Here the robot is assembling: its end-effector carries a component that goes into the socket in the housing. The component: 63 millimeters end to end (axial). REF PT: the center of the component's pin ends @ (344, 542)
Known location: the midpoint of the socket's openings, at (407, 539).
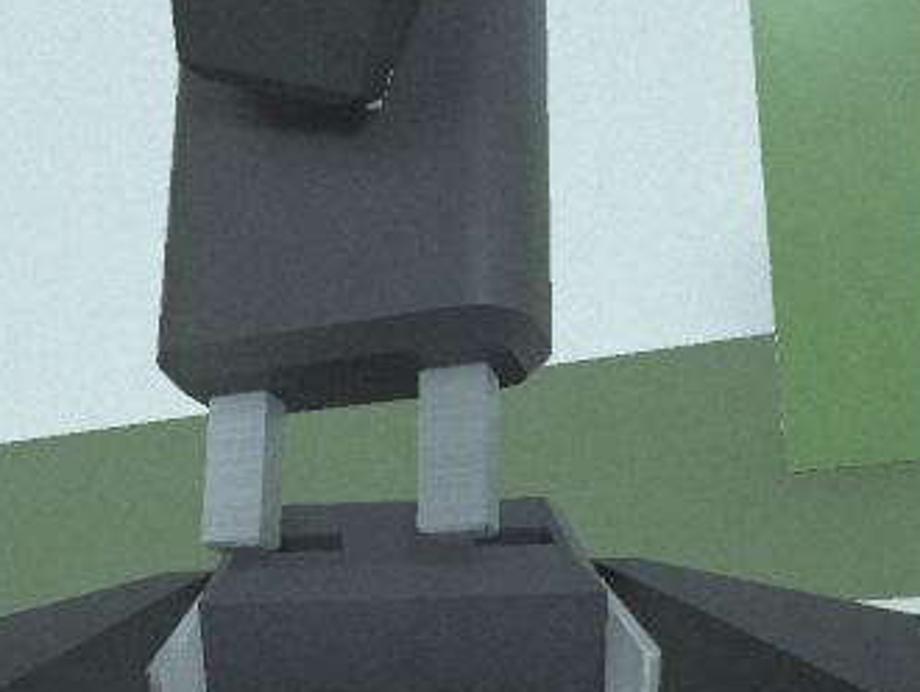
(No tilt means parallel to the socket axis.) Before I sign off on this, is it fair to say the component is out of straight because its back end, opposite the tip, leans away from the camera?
Yes
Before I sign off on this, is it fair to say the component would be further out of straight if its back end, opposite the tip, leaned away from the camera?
Yes
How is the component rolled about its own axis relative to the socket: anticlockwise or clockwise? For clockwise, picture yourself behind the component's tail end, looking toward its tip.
clockwise
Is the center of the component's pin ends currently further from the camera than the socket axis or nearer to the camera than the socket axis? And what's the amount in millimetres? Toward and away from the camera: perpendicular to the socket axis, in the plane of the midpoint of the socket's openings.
nearer, 12.1 mm
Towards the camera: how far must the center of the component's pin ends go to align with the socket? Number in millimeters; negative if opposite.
-12.1
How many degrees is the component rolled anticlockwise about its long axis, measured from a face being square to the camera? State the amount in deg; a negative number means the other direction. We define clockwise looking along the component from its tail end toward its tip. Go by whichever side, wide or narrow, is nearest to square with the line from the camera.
-25
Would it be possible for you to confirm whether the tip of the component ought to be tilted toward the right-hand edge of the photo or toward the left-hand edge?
It ought to be tilted toward the right-hand edge.
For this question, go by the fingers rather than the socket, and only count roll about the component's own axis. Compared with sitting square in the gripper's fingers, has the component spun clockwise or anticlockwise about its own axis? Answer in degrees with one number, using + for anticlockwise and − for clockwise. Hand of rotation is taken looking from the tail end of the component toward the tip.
4
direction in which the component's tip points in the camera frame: [-0.01, 0.98, -0.22]
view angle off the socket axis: 72°
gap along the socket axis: 3.8 mm
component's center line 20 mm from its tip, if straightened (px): (334, 322)
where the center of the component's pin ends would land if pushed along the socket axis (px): (346, 581)
